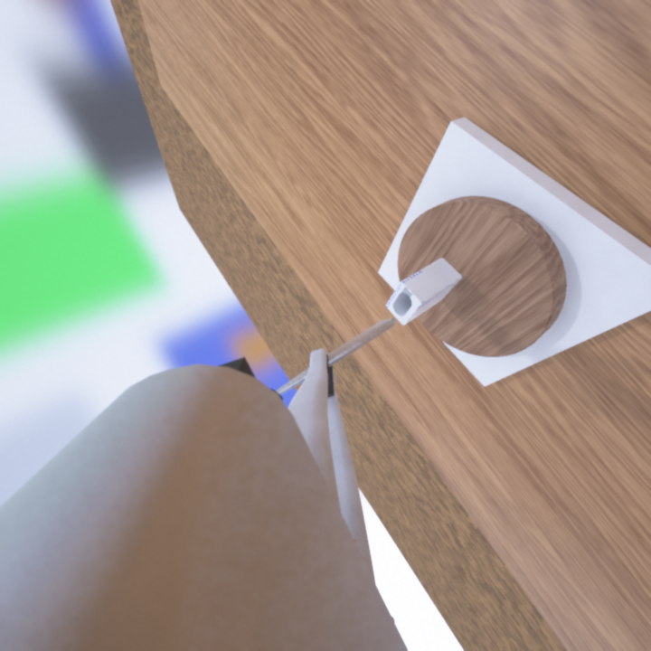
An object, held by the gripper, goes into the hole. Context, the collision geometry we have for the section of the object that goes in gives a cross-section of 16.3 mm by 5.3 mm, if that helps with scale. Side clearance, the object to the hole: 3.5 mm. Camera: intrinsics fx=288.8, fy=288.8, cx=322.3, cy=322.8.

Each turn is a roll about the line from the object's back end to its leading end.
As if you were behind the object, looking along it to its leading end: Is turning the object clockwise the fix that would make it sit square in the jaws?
Yes
